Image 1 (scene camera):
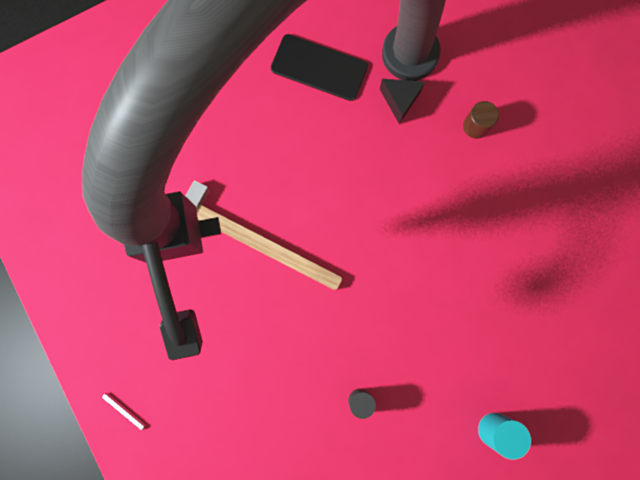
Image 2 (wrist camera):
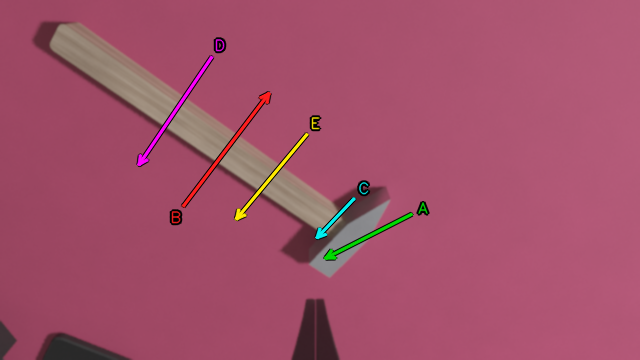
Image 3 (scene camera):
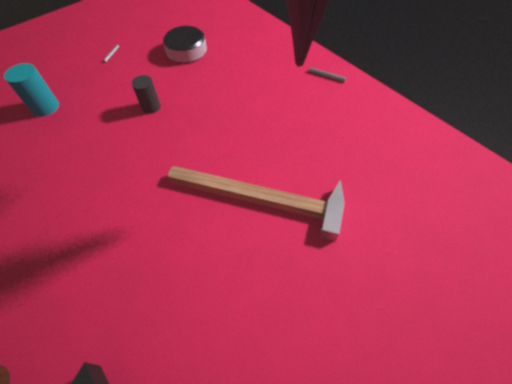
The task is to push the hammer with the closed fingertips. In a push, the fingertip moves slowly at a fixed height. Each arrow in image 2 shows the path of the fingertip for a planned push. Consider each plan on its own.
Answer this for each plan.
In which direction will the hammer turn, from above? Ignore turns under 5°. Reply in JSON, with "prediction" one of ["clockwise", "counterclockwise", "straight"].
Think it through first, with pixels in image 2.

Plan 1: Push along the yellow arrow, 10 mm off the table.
Center of mass: (327, 222)
Path: (306, 134) to (236, 218)
Looking along the push, its line passes 60 mm right of the center of mass.
Pushing on the right turns it counterclockwise.
Answer: {"prediction": "counterclockwise"}

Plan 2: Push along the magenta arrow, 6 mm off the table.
Center of mass: (327, 222)
Path: (211, 57) to (139, 164)
Looking along the push, its line passes 146 mm right of the center of mass.
Pushing on the right turns it counterclockwise.
Answer: {"prediction": "counterclockwise"}
